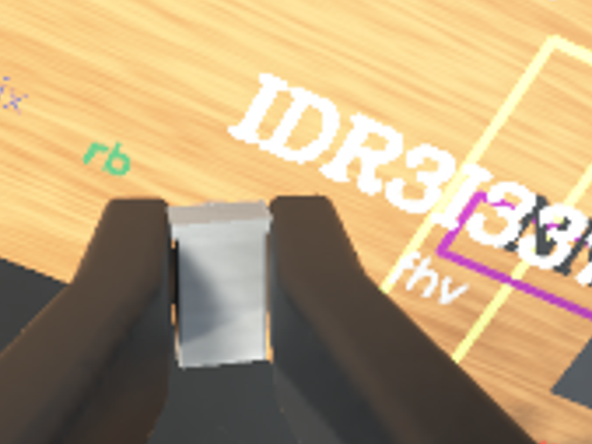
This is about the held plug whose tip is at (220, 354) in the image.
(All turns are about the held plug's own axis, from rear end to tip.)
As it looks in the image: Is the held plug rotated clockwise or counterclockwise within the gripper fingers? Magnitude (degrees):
9° counterclockwise
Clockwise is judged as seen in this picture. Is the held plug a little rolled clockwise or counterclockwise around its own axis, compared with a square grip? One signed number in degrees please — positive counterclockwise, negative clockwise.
+9
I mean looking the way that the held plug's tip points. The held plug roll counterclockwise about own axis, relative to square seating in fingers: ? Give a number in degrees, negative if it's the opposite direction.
+9
